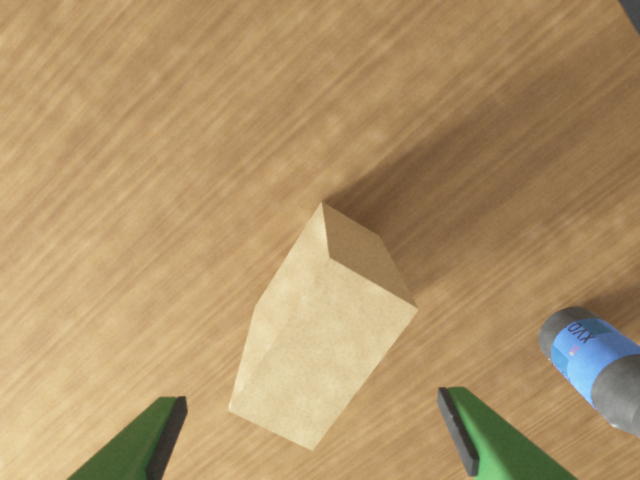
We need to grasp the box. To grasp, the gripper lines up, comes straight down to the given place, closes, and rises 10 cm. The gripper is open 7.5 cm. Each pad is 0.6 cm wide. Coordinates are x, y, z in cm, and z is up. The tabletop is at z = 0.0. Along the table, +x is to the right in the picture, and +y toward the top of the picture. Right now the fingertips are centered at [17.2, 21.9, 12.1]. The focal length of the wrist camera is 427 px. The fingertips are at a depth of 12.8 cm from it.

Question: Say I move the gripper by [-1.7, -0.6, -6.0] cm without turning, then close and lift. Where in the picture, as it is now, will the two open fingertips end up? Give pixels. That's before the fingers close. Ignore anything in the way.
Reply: [186, 324] and [358, 318]

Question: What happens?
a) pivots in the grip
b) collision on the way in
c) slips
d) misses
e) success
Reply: b

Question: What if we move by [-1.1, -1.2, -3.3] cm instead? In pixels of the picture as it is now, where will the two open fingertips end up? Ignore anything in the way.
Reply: [184, 371] and [380, 364]
